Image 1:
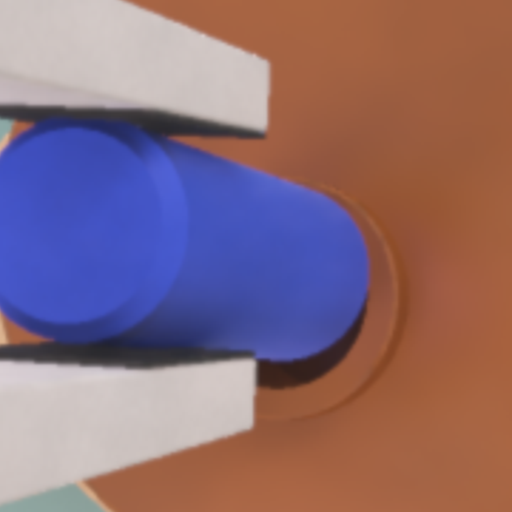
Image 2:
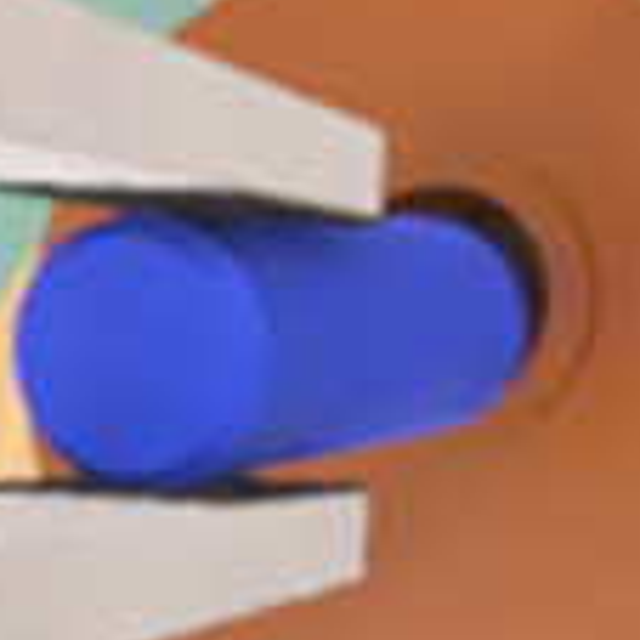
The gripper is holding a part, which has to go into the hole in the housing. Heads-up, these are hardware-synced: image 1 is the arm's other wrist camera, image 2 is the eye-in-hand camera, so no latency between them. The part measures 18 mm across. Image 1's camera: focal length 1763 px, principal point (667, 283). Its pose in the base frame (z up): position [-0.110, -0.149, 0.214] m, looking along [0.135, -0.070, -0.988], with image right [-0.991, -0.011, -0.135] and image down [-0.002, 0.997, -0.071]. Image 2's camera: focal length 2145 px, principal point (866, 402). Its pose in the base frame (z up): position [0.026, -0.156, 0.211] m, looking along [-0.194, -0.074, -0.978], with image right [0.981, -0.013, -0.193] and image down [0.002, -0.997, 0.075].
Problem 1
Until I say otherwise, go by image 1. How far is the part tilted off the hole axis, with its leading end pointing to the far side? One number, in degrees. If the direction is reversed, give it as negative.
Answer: 0

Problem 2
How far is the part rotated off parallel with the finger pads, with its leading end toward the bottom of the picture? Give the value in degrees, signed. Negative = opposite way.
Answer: 4

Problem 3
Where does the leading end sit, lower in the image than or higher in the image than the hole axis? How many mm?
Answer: higher, 2.6 mm

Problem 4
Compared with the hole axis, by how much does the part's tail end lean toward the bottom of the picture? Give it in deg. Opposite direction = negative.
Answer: 0

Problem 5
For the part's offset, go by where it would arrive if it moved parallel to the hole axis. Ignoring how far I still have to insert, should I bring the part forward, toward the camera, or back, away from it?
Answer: I should bring it back.

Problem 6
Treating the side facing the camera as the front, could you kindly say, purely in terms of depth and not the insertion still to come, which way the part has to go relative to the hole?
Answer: Toward the back

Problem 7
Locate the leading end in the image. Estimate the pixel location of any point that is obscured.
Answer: (289, 274)

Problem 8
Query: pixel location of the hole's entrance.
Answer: (278, 297)

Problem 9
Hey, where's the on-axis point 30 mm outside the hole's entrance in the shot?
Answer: (158, 275)

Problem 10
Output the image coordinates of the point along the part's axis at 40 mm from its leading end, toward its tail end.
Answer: (121, 236)

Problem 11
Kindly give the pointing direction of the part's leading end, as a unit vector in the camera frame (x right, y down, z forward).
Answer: [0.13, 0.07, 0.99]

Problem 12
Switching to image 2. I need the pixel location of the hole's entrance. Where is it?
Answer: (442, 296)

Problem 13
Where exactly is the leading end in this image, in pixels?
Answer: (429, 324)

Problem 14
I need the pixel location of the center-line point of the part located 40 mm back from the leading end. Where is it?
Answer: (197, 348)

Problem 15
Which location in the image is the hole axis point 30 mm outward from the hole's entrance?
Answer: (281, 307)

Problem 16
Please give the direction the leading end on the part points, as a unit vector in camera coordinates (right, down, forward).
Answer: [0.19, -0.07, 0.98]

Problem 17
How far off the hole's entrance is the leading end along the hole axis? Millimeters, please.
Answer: 0.2 mm

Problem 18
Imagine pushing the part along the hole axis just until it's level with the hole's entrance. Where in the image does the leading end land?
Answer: (430, 324)

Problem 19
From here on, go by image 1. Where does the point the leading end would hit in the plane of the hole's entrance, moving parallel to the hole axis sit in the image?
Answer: (290, 274)
